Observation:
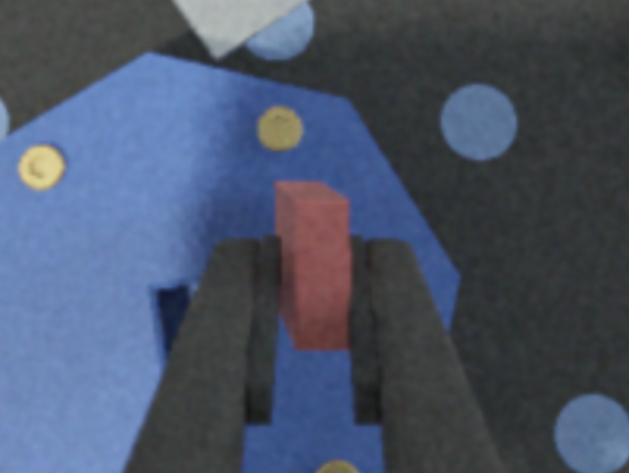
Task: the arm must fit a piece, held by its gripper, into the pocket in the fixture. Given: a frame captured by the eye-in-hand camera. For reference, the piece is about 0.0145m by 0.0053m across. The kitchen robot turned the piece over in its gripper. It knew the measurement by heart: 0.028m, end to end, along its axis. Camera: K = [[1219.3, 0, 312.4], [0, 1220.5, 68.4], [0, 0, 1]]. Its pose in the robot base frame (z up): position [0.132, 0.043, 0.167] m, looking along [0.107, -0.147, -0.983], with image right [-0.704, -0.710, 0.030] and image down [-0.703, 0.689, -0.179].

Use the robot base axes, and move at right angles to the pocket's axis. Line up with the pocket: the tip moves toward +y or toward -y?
+y

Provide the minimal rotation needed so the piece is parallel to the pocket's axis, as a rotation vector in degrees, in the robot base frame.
[3, 9, 0]

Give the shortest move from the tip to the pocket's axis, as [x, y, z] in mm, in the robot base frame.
[-0.1, 18.0, 0.0]

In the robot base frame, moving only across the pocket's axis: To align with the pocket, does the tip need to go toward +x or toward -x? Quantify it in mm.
0.1 mm -x

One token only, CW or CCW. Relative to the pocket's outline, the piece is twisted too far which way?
CW

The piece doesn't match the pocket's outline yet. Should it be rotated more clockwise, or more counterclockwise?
It should be rotated more counterclockwise.

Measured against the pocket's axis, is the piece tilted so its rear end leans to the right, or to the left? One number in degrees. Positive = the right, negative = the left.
4

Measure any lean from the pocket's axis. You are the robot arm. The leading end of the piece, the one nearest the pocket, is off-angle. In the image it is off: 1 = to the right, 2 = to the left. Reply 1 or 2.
2

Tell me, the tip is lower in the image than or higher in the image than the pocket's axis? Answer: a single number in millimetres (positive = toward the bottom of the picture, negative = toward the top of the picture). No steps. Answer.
-12.8

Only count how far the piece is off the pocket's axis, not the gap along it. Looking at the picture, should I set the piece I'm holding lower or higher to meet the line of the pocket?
lower

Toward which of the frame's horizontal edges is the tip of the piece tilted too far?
Toward the top edge

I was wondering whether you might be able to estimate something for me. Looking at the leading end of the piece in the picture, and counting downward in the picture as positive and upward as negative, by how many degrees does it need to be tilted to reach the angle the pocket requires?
+9°
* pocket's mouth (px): (190, 350)
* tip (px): (296, 241)
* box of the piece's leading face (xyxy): [274, 181, 318, 303]
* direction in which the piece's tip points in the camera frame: [-0.10, 0.03, 0.99]
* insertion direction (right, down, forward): [-0.03, 0.18, 0.98]
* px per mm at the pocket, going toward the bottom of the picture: 8.5

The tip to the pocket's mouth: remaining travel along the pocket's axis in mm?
Can't tell exactly when looking along the axis: about 0 to 15 mm. A look from the side would settle it.
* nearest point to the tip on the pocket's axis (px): (188, 351)
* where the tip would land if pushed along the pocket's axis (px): (296, 243)
